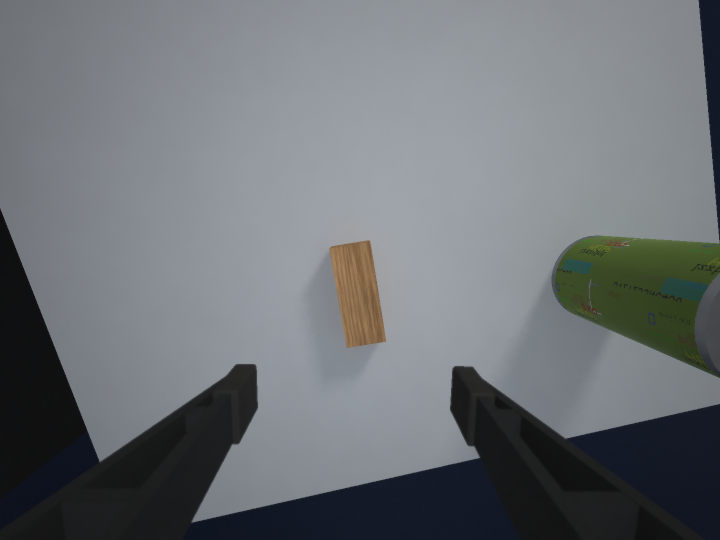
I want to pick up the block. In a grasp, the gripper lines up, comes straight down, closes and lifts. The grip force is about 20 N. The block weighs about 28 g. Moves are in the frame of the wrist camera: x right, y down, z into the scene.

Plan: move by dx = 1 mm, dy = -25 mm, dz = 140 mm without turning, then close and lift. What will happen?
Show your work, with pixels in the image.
Open fingertips: (314, 291) and (403, 292)
Their height above the table: 12 mm
Way in: clear.
The fingers overlap it by 8 mm from their tips.
Width at the pads: 32 mm
Once gripped, the pads press on it about 10° from head-on.
Weight: about 28 g
Center of mass: (358, 293), 2 mm horizontally from the middle of where it's gripped
The pads can hold that.
Answer: It's held firmly, and lifts cleanly.

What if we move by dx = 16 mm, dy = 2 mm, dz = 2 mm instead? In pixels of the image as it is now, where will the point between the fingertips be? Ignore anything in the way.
(400, 393)

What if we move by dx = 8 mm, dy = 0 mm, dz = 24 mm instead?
(374, 368)

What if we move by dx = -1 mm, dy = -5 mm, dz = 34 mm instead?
(353, 349)

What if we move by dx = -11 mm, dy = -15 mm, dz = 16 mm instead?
(328, 337)
